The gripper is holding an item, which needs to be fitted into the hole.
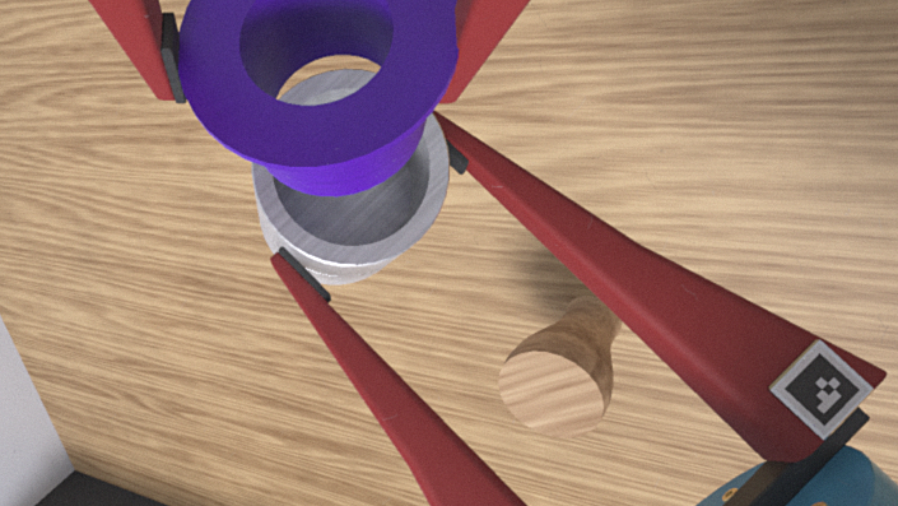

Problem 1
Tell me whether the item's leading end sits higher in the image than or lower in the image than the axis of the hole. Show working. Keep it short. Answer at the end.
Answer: Leading end at [336, 113], hole at [351, 166]
Gap along the axis ≈ 23.7 mm
Pushed straight in, it lands at [329, 142]
Its miss has a component of 24.6 px toward the top of the picture
Scale that way ≈ 4.12 px/mm
Offset = 24.6 / 4.12 = 6.0 mm
Answer: Higher
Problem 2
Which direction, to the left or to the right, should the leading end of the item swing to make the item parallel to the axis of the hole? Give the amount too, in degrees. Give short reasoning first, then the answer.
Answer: Leading end at [336, 113]
20 mm back along its center line: [321, 58]
If it were straight, that would be at [344, 81]
The difference has a component of 22.1 px to the left
At about 5.36 px/mm, that's 22.1 / 5.36 = 4.1 mm
Its rear end leans asin(4.1 / 20) = 12° that way, so its leading end points to the right
Answer: 12° left
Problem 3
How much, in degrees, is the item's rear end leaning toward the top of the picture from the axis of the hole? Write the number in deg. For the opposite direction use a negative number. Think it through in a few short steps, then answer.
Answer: Leading end at [336, 113]
20 mm back along its center line: [321, 58]
If it were straight, that would be at [344, 81]
The difference has a component of 24.5 px toward the top of the picture
At about 5.32 px/mm, that's 24.5 / 5.32 = 4.6 mm
Its rear end leans asin(4.6 / 20) = 13° that way, so its leading end points toward the bottom of the picture
Answer: 13
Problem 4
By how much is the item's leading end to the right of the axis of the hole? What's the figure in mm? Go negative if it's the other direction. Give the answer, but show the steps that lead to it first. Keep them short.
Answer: Leading end at [336, 113], hole at [351, 166]
Gap along the axis ≈ 23.7 mm
Pushed straight in, it lands at [329, 142]
Its miss has a component of 21.7 px to the left
Scale that way ≈ 4.13 px/mm
Offset = 21.7 / 4.13 = 5.3 mm
Answer: -5.3
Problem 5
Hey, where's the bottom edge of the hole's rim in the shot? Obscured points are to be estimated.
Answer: [351, 245]
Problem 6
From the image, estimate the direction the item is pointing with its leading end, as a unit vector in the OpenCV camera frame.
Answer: [0.16, 0.25, 0.95]
